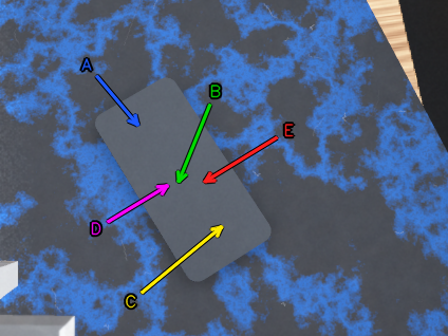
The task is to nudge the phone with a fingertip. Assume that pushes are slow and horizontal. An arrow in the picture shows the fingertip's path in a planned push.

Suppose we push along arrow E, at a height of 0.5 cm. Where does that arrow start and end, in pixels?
From [276, 137] to [205, 181]

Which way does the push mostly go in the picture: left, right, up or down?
left

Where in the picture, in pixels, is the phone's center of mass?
[181, 176]

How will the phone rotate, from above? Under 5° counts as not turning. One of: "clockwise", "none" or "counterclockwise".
clockwise
